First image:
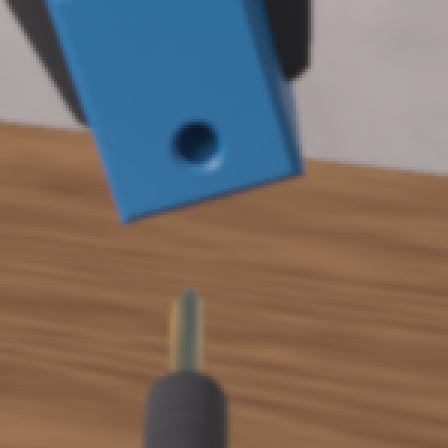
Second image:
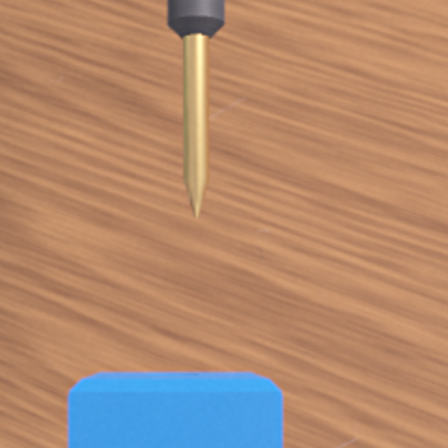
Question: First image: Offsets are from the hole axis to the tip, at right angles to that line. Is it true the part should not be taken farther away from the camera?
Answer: Yes
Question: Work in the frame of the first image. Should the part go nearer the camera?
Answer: Yes
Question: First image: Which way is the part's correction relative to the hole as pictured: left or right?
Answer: Right
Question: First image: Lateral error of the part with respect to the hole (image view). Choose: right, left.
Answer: Left
